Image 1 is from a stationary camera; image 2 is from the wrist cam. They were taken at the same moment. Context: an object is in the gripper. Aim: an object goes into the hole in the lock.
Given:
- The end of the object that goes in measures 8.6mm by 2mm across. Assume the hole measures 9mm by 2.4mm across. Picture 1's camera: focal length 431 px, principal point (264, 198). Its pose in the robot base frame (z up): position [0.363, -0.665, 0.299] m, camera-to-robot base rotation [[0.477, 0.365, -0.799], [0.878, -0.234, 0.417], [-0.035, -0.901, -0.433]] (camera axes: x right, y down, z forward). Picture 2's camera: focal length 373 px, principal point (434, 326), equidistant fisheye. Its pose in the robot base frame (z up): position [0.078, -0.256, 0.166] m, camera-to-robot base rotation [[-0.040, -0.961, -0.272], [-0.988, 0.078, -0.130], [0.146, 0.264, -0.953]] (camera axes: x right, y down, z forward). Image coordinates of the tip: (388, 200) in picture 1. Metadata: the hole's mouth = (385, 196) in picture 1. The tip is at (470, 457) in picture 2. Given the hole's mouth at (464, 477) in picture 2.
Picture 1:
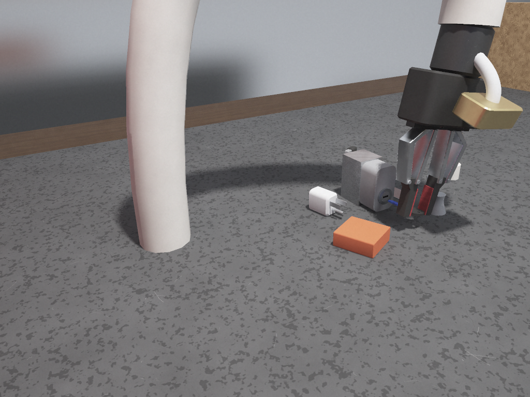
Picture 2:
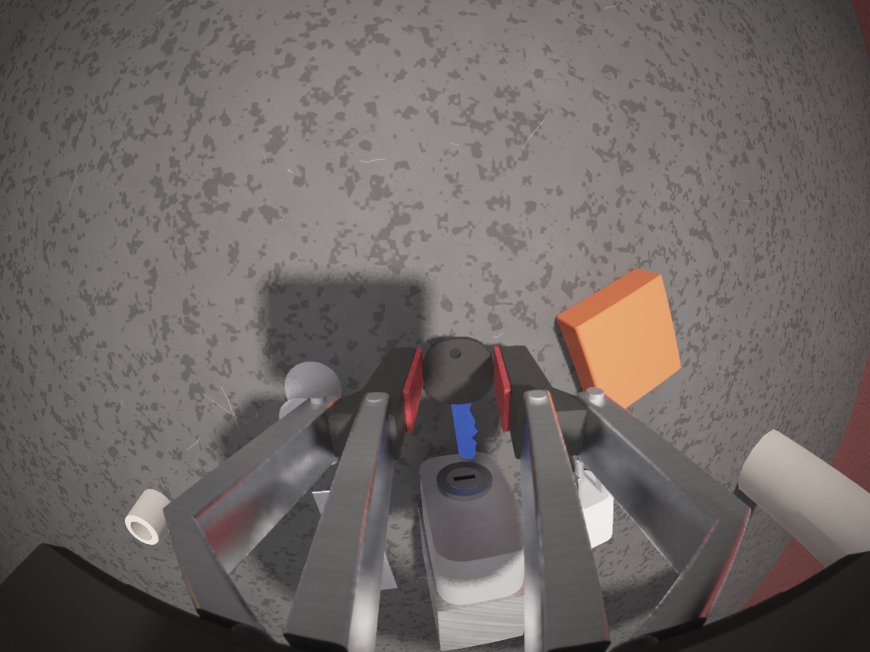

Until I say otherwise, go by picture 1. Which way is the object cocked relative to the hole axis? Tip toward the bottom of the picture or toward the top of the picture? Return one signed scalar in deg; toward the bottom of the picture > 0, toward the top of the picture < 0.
4
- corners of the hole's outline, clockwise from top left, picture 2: (453, 477), (474, 474), (475, 478), (454, 481)
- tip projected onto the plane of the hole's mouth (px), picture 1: (383, 198)
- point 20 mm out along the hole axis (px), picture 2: (464, 438)
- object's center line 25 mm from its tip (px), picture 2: (463, 405)
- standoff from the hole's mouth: 8.9 mm
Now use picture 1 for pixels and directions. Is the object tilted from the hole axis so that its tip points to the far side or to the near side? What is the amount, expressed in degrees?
near side, 5°
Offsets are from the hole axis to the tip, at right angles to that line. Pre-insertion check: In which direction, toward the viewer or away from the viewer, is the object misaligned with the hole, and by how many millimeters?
Toward the viewer, 1.5 mm
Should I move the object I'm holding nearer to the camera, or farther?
I should move it farther.
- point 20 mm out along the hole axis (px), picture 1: (396, 202)
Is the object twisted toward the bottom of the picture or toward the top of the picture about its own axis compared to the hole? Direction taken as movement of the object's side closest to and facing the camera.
up
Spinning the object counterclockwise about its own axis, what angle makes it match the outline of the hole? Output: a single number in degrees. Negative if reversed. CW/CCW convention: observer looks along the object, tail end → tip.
12
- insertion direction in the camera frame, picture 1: [-0.48, -0.37, 0.80]
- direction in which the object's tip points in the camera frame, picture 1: [-0.57, -0.33, 0.75]
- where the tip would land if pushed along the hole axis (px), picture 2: (470, 474)
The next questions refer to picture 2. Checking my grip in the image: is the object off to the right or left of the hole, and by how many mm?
Right, 2.5 mm
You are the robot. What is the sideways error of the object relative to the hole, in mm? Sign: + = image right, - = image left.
+2.5 mm
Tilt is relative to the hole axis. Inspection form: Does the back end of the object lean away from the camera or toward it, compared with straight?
The back end leans 2° toward the camera.
